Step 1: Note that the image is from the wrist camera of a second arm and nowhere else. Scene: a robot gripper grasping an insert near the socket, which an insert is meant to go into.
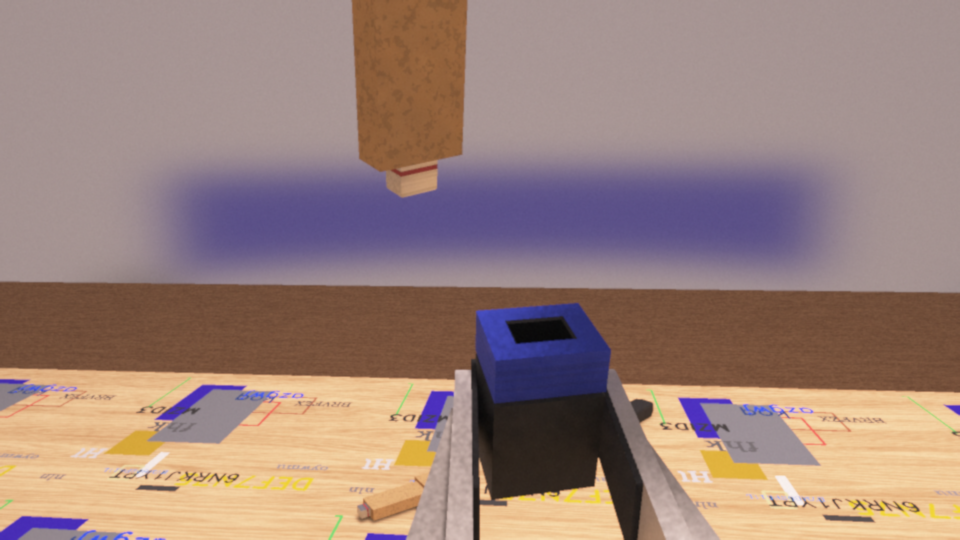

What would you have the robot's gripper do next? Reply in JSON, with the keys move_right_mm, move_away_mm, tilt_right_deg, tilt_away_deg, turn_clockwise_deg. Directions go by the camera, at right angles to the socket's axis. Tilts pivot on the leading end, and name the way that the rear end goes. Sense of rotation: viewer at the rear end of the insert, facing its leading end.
{"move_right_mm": 19.6, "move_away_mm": -25.8, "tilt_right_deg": -2, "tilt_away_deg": 5, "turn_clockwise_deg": 26}
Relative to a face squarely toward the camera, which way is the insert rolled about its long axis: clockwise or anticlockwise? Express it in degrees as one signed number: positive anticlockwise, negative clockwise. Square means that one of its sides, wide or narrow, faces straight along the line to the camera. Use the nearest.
32
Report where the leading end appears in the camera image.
(411, 189)
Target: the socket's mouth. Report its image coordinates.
(540, 329)
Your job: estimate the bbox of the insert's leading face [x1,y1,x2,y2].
[386, 180, 437, 198]
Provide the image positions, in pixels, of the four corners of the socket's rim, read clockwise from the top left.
(507, 321), (561, 317), (574, 337), (517, 342)
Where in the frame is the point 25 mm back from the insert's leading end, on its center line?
(410, 30)
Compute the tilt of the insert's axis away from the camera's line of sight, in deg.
67 degrees
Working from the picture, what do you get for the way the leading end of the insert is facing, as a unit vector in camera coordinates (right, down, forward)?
[-0.05, 0.87, 0.49]
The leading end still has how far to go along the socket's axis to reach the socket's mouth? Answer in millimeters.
11.5 mm
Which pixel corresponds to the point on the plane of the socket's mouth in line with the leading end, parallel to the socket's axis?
(413, 252)
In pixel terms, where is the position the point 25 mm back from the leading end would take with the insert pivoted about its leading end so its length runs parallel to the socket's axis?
(407, 28)
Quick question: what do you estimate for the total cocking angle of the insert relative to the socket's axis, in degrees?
5 degrees
